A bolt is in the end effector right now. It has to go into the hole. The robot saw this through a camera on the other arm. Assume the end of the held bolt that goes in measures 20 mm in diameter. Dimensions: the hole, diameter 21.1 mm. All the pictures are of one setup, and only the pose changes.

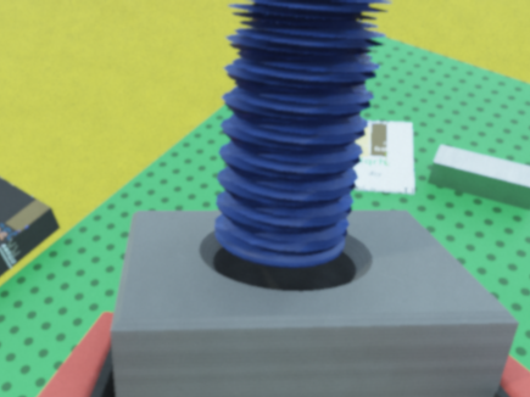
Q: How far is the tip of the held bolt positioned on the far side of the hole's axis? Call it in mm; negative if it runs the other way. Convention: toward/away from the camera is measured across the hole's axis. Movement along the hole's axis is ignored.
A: 2.2
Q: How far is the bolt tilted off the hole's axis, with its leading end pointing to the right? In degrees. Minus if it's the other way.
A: -3
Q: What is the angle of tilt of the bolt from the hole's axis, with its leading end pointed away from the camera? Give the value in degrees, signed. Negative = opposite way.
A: 1
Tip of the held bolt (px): (278, 239)
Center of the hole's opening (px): (285, 250)
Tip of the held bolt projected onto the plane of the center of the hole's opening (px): (278, 243)

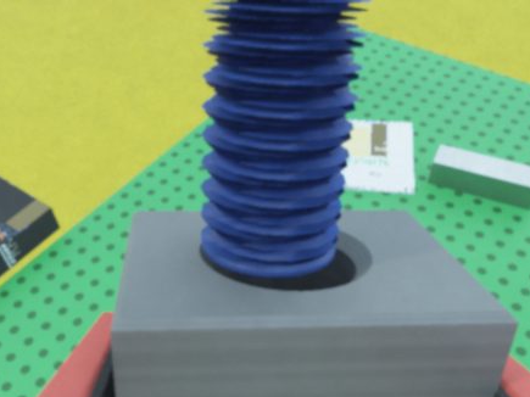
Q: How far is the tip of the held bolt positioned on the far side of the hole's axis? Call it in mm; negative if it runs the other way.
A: -0.7
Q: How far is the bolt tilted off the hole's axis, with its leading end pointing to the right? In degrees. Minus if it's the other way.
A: -1
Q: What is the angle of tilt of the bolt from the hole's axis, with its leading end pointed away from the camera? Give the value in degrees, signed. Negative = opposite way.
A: 1
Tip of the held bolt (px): (267, 248)
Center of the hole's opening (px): (285, 250)
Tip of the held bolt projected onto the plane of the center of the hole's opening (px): (267, 251)

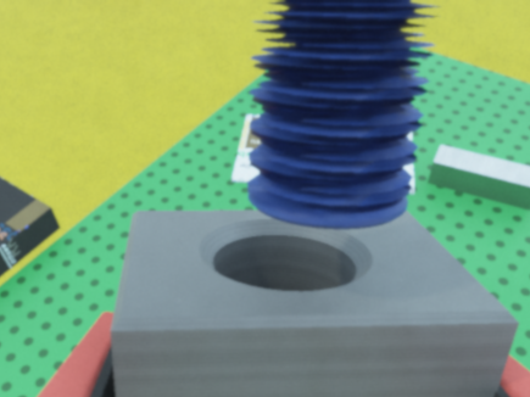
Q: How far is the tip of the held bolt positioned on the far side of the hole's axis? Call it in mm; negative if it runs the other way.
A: -8.6
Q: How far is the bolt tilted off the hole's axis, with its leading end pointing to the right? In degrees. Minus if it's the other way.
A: 1
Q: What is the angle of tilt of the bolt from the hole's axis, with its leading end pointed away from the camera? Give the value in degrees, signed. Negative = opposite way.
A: -1
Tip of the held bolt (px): (325, 202)
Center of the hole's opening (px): (285, 250)
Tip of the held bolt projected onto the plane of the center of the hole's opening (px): (316, 279)

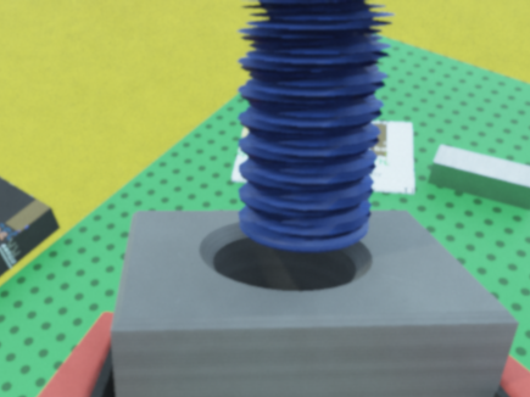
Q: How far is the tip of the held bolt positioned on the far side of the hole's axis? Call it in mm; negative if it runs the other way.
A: 4.4
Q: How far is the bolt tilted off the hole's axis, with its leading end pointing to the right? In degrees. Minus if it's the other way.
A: 2
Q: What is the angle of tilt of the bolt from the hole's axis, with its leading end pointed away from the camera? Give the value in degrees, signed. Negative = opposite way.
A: 1
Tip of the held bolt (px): (302, 227)
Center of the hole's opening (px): (285, 250)
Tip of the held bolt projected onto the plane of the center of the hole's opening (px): (301, 239)

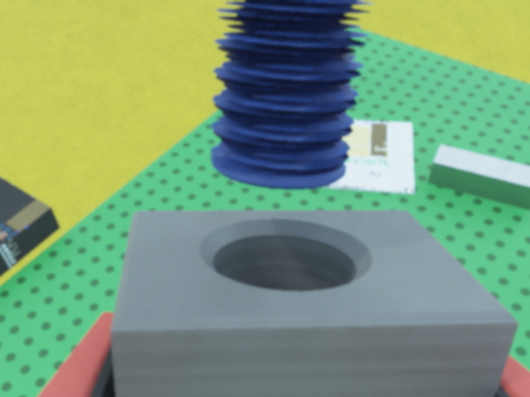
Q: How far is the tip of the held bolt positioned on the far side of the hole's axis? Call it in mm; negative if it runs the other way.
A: 4.0
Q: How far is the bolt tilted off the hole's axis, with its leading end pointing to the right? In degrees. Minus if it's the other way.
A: -2
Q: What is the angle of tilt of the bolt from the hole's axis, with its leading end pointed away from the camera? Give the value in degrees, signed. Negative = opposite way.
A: 1
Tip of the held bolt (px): (277, 168)
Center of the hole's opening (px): (285, 250)
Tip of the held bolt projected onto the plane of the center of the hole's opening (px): (272, 238)

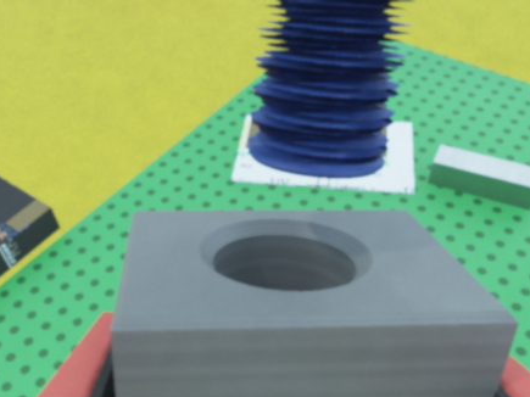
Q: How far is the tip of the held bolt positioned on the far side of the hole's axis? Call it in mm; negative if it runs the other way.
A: 4.6
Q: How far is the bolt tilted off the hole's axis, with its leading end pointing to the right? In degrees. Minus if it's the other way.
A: -2
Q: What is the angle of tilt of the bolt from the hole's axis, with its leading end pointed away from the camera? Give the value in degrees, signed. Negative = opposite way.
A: -1
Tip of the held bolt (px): (314, 160)
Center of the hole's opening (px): (285, 250)
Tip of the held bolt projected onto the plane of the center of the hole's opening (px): (306, 239)

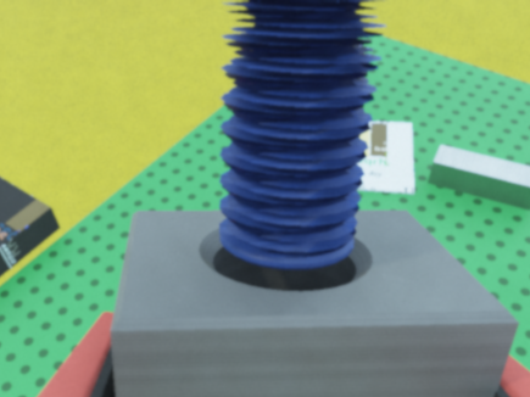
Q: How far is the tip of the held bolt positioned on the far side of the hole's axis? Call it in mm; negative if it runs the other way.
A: 0.0
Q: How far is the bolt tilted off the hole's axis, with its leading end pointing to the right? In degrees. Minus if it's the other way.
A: 0
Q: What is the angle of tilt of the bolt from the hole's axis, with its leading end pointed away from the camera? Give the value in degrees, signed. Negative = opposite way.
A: 0
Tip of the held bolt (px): (285, 242)
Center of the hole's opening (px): (285, 250)
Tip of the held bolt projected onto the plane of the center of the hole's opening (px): (285, 250)

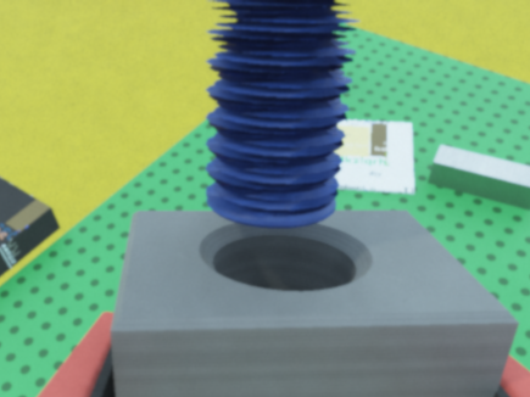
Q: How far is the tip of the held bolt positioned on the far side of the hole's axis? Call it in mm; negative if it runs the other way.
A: 4.8
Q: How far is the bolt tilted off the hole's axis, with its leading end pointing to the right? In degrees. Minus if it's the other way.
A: 0
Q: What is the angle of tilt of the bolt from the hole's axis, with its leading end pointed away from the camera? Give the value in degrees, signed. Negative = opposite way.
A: 0
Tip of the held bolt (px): (270, 205)
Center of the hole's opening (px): (285, 250)
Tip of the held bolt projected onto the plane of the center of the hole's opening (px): (268, 236)
